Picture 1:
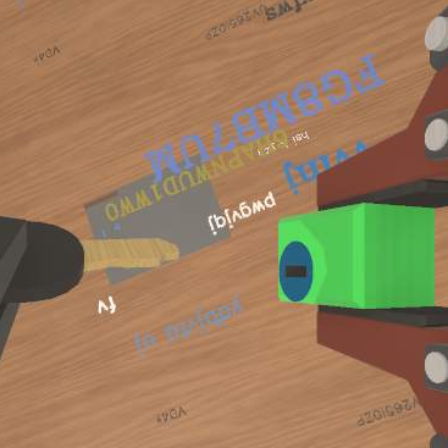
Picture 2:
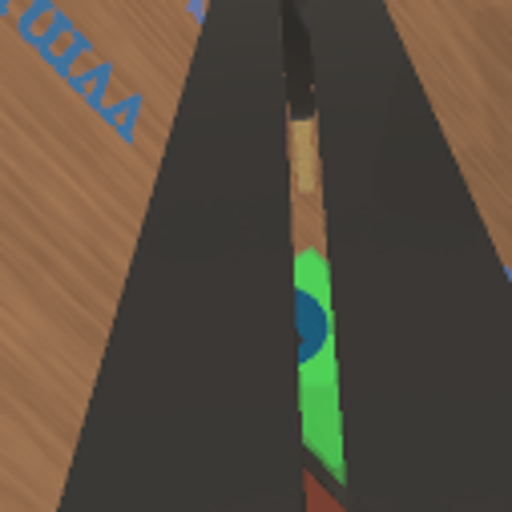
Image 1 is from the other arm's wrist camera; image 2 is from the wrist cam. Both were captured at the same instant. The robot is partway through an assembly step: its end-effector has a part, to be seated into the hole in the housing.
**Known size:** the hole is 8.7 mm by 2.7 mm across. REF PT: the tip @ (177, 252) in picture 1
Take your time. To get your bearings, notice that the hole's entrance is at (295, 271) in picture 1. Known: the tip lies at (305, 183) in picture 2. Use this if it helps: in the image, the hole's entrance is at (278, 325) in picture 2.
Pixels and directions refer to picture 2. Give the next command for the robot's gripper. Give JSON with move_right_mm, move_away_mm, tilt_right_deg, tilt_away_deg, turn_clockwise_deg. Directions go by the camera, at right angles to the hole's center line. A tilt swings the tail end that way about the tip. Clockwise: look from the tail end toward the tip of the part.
{"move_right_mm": -3.4, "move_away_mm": -2.0, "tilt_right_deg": 3, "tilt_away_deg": 1, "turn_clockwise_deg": -36}
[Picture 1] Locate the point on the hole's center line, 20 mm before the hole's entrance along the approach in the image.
(215, 271)
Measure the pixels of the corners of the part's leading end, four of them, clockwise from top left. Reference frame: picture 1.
(176, 245), (179, 251), (178, 259), (174, 252)
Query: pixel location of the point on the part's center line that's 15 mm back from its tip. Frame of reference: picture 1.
(102, 255)
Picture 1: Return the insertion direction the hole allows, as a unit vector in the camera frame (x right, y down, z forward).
[0.91, 0.00, 0.43]
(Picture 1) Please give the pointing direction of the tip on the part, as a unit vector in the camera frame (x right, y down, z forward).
[0.91, -0.05, 0.41]
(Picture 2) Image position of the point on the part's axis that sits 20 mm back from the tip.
(299, 77)
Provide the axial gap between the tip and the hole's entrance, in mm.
28.8
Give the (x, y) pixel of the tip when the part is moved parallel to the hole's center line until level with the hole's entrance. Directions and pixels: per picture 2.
(302, 314)
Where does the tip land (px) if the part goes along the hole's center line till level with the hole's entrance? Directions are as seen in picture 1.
(296, 254)
